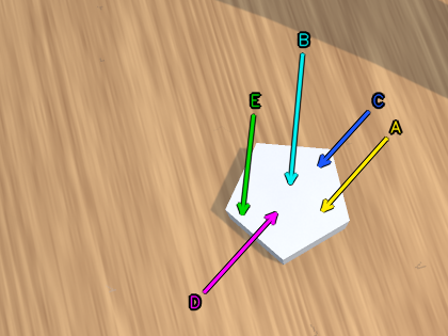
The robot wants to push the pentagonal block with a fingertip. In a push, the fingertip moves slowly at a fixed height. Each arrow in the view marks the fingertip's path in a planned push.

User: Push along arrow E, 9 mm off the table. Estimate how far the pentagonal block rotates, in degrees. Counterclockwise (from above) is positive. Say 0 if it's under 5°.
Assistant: 47
